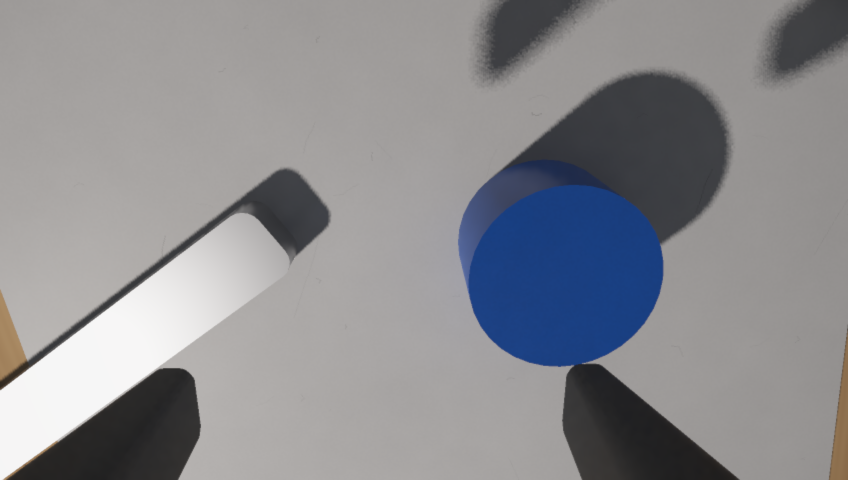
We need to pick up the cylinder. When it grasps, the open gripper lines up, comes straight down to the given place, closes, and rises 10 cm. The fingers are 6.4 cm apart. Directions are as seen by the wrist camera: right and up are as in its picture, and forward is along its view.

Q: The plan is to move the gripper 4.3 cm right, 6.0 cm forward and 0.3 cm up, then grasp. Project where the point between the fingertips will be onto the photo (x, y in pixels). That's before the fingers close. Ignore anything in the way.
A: (553, 330)

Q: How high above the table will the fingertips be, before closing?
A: 1.6 cm

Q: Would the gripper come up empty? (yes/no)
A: yes

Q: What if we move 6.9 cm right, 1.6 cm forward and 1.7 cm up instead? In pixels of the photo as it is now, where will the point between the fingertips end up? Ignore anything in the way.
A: (727, 297)

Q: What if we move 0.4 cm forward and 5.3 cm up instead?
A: (383, 104)

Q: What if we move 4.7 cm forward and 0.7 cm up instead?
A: (395, 325)

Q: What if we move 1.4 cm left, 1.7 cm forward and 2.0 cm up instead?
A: (318, 281)
